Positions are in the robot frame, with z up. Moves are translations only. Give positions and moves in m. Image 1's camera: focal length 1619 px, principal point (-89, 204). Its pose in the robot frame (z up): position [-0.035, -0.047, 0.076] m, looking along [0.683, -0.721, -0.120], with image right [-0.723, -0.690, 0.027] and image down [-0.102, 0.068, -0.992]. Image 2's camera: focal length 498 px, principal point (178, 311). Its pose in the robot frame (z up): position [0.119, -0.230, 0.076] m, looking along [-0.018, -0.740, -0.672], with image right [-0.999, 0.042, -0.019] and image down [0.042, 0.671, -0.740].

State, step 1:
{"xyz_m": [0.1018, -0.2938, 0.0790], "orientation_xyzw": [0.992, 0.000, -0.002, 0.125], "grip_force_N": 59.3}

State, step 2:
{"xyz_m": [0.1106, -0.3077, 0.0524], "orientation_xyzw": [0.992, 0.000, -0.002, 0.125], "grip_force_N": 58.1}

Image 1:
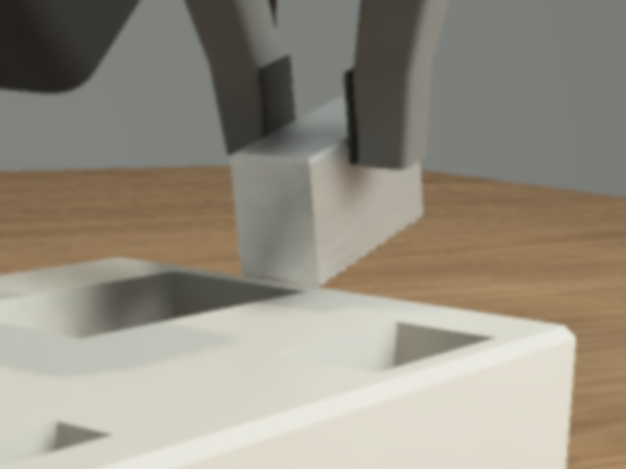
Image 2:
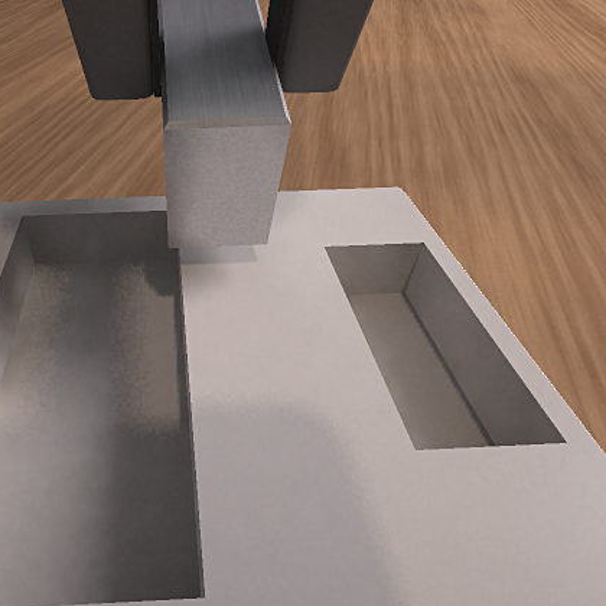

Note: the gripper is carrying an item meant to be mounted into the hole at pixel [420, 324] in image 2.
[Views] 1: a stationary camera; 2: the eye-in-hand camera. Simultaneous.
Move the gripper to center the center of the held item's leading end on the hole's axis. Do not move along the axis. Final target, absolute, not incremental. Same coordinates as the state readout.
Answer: [0.0824, -0.2747, 0.0524]

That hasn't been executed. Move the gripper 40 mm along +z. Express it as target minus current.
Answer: [0.0000, 0.0000, 0.0400]

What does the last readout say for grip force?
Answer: 58.1 N
